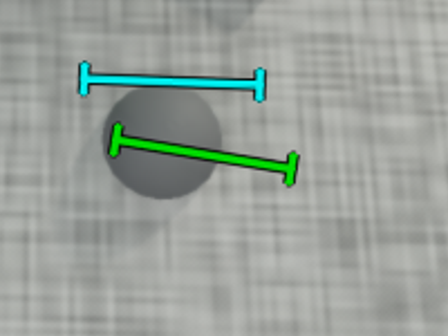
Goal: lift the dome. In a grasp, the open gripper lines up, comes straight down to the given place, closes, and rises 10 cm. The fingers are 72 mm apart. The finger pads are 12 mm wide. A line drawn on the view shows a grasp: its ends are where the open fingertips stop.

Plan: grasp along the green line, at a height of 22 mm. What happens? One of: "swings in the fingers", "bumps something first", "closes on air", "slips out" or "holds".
slips out
